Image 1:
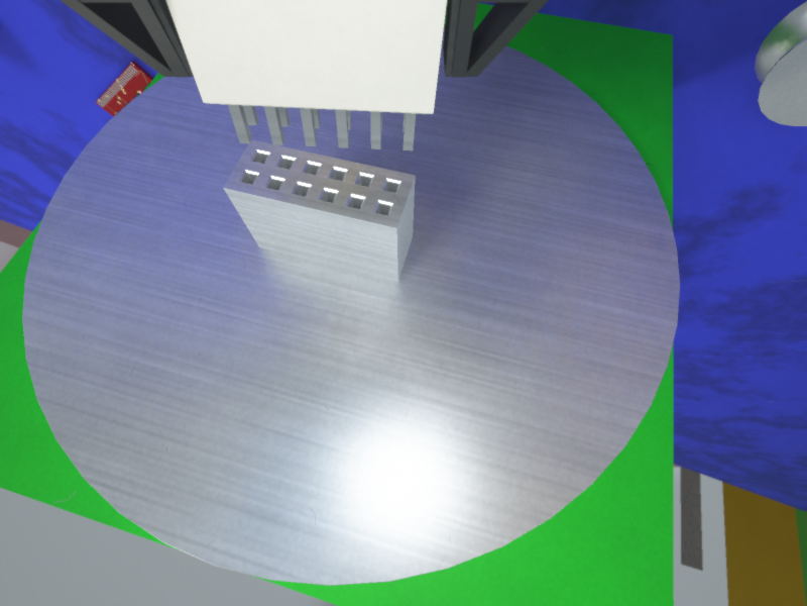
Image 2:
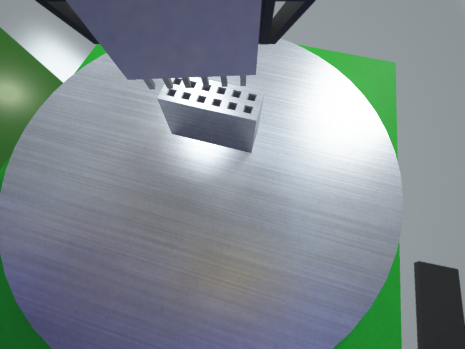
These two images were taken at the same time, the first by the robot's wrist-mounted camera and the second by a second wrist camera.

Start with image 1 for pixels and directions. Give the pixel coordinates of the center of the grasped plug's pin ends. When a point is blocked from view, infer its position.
[329, 135]
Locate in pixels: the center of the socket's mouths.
[319, 181]
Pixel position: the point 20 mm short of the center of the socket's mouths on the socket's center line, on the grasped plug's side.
[291, 77]
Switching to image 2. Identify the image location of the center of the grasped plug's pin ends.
[197, 77]
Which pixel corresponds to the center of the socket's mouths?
[211, 94]
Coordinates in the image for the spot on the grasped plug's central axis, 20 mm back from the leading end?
[177, 11]
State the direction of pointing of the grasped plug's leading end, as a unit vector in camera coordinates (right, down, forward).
[0.05, 0.23, 0.97]
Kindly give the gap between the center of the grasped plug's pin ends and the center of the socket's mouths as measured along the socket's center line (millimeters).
8.7 mm
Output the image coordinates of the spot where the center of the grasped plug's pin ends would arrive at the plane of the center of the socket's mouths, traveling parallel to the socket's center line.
[201, 99]
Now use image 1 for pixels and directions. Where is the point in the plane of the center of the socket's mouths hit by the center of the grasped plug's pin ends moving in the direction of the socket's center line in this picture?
[337, 173]
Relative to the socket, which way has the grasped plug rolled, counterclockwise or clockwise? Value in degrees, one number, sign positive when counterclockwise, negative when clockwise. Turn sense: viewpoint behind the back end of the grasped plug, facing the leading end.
16
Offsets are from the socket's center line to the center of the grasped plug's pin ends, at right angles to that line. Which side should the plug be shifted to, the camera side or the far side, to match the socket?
The camera side, 1.0 mm.
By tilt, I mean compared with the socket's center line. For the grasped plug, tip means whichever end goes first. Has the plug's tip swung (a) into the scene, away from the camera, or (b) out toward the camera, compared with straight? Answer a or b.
b
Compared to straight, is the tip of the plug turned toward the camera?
Yes
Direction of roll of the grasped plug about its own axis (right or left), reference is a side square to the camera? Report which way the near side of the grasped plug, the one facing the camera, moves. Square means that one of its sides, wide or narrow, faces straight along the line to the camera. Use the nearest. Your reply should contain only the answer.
left
